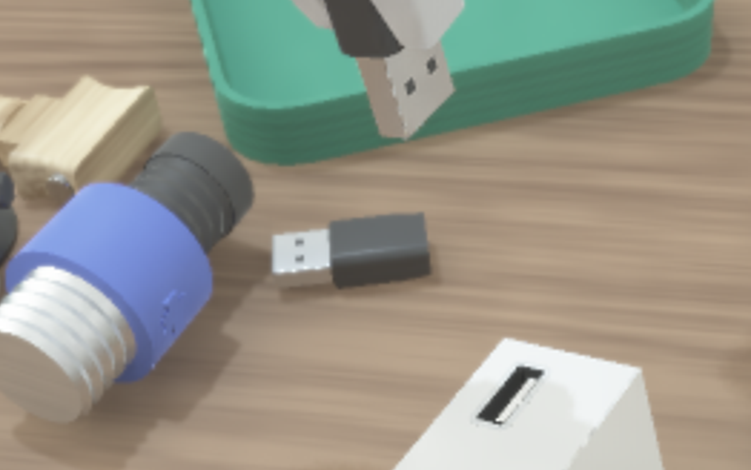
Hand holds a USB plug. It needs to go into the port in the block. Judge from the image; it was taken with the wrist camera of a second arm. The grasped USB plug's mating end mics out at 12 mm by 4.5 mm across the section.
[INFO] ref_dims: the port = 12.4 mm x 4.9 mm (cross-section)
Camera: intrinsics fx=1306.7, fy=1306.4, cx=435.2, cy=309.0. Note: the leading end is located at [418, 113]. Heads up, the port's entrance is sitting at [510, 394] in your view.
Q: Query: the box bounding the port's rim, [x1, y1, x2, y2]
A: [474, 364, 546, 426]
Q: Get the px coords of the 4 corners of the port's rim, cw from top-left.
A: [518, 364], [546, 371], [502, 426], [474, 418]
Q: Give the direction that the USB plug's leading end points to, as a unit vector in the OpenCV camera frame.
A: [0.25, 0.77, 0.58]
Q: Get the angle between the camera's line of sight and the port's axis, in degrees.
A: 50
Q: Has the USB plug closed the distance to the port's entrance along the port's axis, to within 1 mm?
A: No
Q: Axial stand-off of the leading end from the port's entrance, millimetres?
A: 45.7 mm
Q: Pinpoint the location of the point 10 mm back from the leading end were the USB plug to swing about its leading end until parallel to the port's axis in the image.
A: [397, 45]
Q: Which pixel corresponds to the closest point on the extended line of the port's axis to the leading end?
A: [431, 129]
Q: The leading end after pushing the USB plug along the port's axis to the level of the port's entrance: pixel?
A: [498, 374]
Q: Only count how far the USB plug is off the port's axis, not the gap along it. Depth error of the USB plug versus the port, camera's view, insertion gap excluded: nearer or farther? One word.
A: farther
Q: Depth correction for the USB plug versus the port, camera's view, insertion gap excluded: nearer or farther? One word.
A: nearer
